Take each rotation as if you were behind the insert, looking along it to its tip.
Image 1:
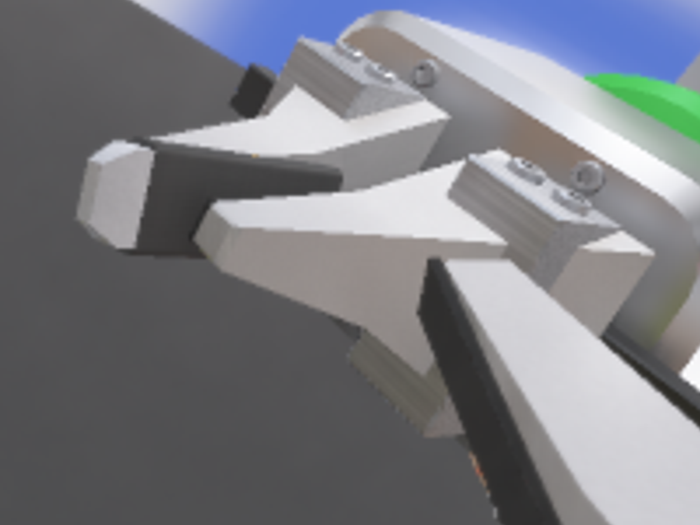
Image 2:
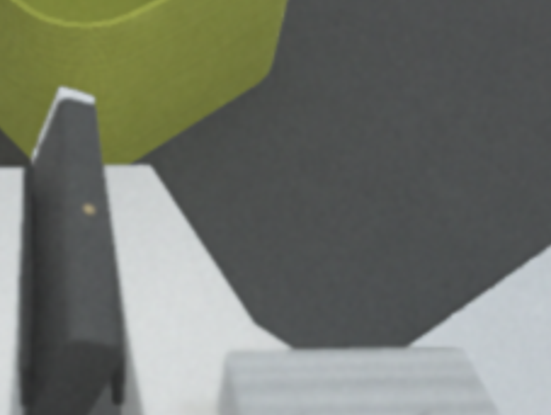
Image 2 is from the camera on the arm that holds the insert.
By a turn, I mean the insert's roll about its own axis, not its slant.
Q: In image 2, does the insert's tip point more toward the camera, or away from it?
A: Away

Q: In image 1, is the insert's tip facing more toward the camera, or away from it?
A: Toward

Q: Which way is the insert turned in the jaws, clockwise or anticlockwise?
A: Clockwise
